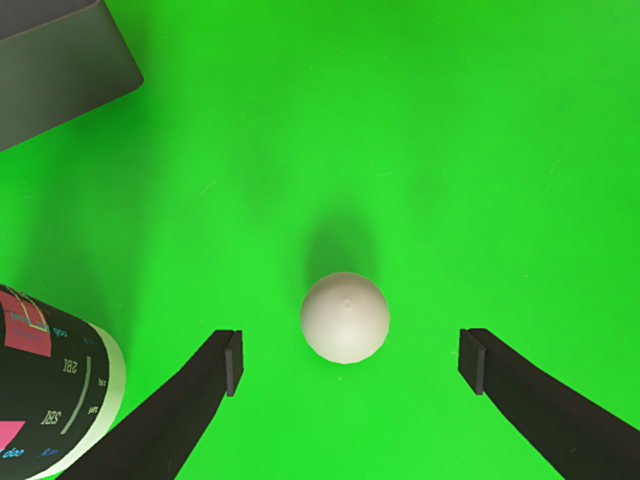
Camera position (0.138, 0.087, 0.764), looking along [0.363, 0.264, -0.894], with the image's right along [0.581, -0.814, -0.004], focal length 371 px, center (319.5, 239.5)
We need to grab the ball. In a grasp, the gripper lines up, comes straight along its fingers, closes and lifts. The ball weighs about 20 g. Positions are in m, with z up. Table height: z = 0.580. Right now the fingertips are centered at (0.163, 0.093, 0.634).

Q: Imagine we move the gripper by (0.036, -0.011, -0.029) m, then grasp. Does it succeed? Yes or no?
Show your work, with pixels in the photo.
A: Open fingertips: (328, 308) and (495, 307)
Their height above the table: 0.025 m
Way in: a finger hits the ball at (327, 329).
Answer: No
